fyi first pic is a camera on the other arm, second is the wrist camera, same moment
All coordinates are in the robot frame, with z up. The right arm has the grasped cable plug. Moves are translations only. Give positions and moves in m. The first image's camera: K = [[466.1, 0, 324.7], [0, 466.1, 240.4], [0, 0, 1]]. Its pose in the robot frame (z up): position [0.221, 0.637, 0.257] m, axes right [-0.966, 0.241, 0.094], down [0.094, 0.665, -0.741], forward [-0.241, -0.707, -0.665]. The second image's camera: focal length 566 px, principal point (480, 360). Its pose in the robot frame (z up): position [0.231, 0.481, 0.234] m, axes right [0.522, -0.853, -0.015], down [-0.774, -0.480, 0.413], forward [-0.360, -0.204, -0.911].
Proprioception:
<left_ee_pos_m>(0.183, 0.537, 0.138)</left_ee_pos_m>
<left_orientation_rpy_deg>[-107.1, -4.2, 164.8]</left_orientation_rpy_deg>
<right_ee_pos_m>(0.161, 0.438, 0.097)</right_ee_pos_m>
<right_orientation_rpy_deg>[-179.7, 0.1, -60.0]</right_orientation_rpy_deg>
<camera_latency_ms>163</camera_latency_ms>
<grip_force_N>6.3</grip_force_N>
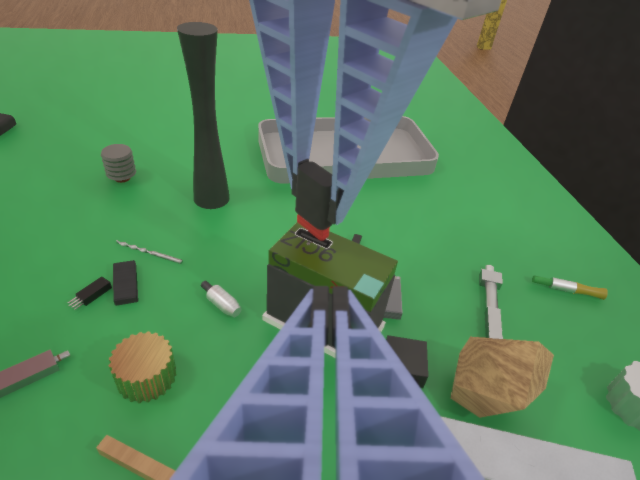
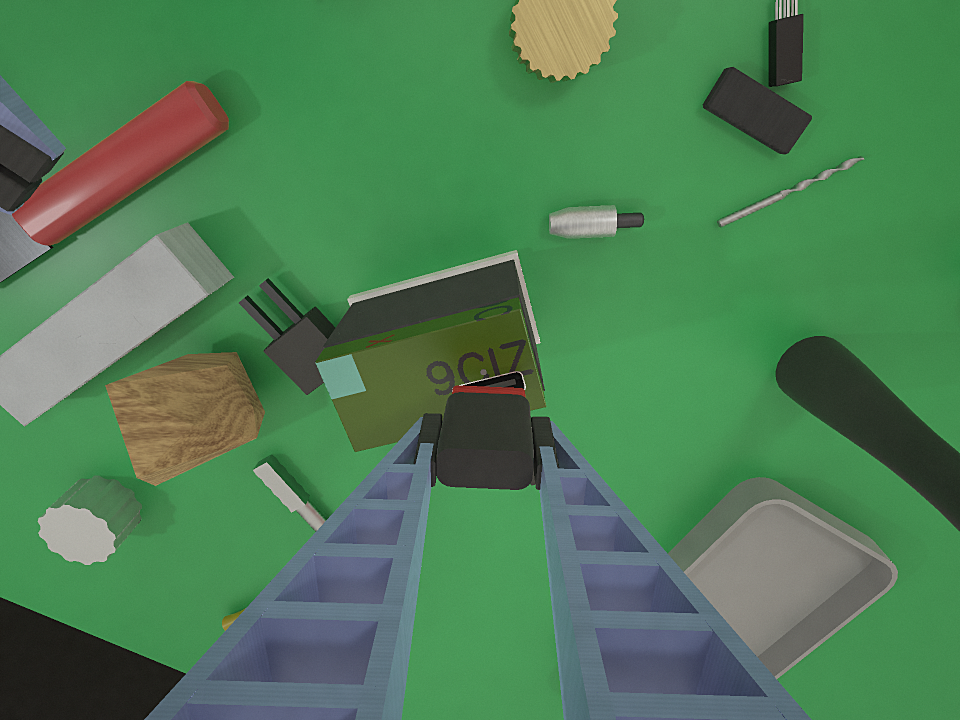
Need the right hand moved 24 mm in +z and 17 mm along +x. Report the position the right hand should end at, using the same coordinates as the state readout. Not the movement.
(0.178, 0.438, 0.121)

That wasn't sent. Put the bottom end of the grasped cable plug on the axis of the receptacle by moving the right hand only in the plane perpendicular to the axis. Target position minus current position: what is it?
(-0.002, -0.001, 0.000)

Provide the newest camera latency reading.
163 ms
